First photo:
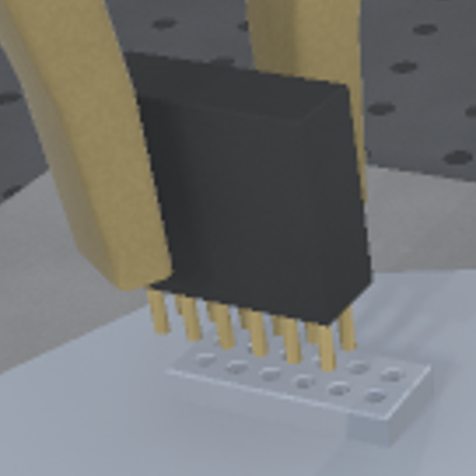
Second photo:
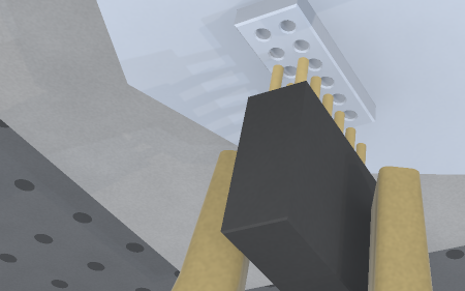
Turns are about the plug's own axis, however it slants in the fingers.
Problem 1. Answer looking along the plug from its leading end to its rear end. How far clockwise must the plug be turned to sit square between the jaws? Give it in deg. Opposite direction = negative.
-30
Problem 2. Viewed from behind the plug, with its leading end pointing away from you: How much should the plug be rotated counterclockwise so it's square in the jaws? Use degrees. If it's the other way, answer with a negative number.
-30
